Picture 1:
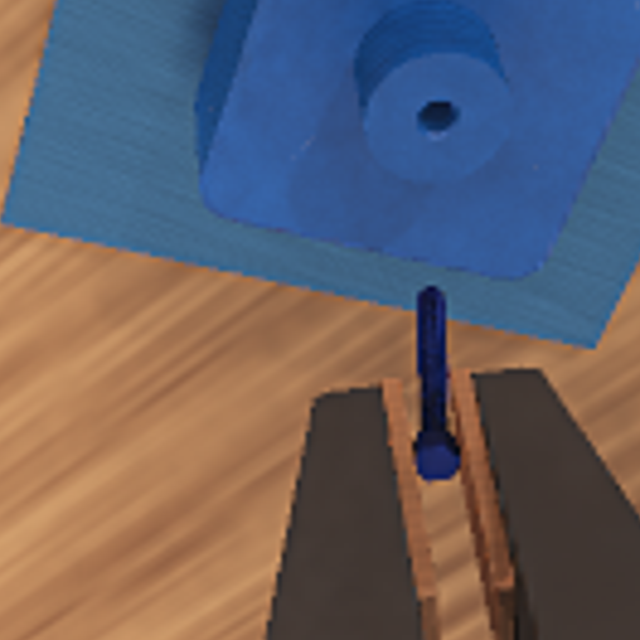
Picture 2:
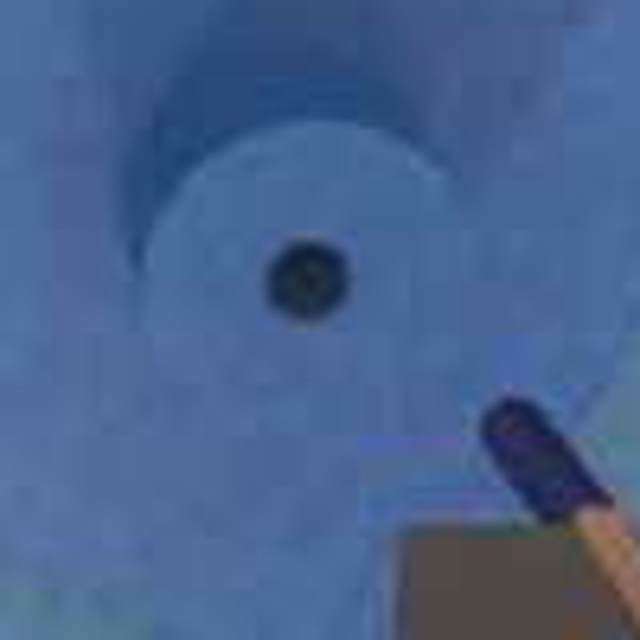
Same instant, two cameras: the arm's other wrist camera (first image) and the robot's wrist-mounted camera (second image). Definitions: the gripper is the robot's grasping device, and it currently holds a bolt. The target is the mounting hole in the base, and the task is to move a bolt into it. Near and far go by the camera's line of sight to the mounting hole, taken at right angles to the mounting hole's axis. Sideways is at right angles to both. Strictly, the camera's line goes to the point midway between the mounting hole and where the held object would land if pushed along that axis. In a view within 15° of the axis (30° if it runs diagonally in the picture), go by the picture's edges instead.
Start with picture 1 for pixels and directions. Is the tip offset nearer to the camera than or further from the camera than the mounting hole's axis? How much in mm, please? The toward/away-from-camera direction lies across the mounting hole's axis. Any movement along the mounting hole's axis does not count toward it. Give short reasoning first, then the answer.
Picture 1: tip at (430, 297), mounting hole at (438, 119)
Picture 2: tip at (511, 427), mounting hole at (310, 284)
Let g be the gap along the axis, d the offset away from picture 1's camera, and s the offset to the right in picture 1
s ≈ -4.9 mm
In picture 1 it looks 17.6 mm out along the axis: 0.51 g + 0.86 d + 0.02 s = 17.6
In picture 2 it looks 8.8 mm out along the axis: 0.36 g - 0.89 d - 0.26 s = 8.8
Solving: g = 29.1 mm, d = 3.3 mm
=> 3.3 mm further
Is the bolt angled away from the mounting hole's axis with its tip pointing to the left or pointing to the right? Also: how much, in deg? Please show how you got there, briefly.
Tip at (430, 297)
20 mm back along its center line: (434, 417)
If it were straight, that would be at (454, 414)
The difference has a component of 20.2 px to the left
At about 10.48 px/mm, that's 20.2 / 10.48 = 1.9 mm
Its back end leans asin(1.9 / 20) = 5° that way, so its tip points to the right
=> 5 degrees right
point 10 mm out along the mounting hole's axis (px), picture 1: (449, 165)
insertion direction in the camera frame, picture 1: [0.02, -0.65, 0.76]
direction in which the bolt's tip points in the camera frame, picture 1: [0.11, -0.66, 0.75]
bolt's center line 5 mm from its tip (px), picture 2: (544, 471)
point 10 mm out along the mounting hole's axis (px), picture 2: (338, 355)
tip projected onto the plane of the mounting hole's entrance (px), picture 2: (406, 210)
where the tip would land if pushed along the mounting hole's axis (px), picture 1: (401, 154)
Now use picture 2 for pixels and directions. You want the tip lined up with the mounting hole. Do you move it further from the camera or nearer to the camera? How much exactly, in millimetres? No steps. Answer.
1.5 mm further
